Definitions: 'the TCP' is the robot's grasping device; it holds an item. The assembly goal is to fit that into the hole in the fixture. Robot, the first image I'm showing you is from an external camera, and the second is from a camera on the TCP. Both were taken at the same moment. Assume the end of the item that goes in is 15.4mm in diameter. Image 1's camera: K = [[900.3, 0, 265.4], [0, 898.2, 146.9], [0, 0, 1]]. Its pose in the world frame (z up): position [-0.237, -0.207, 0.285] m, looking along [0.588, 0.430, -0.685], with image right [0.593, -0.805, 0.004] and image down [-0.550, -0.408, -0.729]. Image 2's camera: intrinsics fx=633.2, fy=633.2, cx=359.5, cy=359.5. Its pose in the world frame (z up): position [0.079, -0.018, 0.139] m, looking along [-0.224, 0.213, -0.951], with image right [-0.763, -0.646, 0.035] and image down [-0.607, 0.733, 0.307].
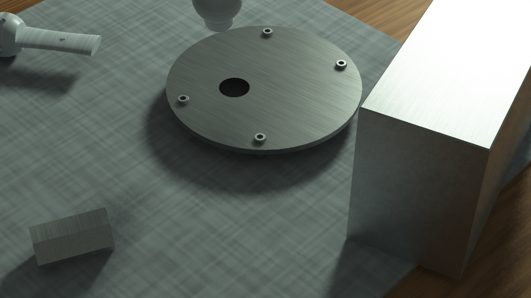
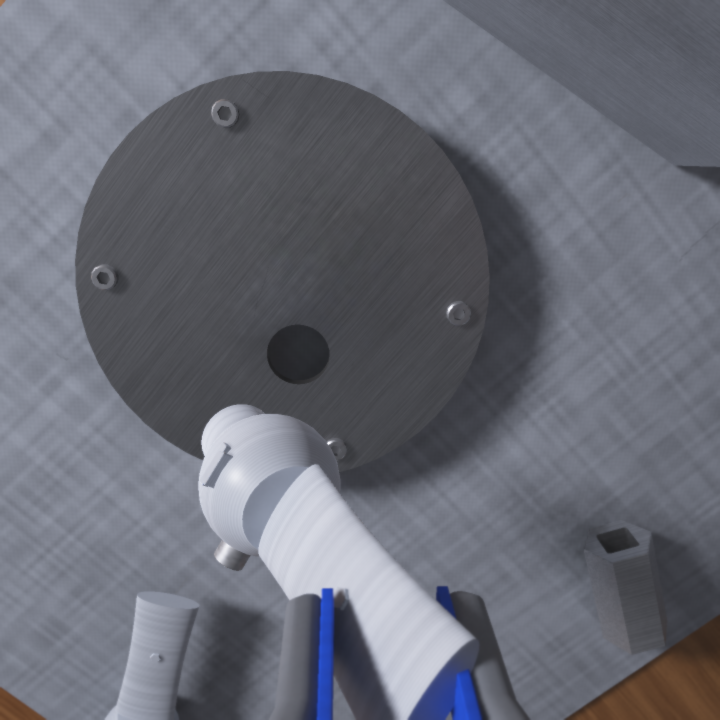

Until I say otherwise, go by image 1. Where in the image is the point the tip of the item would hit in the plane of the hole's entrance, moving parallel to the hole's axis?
(221, 74)
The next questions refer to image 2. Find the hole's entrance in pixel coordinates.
(298, 354)
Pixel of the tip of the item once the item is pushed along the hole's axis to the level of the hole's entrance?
(257, 379)
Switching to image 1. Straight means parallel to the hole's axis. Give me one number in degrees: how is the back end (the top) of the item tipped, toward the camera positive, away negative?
+24°
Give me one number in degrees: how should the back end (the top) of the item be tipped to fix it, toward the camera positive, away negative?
-24°
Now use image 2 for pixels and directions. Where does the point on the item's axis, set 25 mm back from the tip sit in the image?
(275, 491)
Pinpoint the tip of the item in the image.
(236, 436)
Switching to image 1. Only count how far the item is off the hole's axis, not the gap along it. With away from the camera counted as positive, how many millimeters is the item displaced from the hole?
11.1 mm
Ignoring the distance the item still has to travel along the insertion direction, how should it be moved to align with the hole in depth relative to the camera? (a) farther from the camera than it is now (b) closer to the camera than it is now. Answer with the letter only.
b
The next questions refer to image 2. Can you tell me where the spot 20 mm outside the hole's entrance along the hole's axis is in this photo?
(293, 380)
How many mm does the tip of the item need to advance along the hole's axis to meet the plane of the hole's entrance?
36.4 mm
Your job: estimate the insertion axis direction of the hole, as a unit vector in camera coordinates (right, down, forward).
[-0.03, -0.31, 0.95]
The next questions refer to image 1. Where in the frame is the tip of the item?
(218, 19)
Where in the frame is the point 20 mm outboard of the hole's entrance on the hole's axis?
(233, 57)
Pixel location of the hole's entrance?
(234, 87)
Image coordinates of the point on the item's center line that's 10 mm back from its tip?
(218, 9)
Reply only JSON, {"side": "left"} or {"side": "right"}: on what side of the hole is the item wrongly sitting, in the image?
{"side": "left"}
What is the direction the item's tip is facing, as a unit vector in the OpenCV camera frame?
[-0.02, 0.38, 0.92]
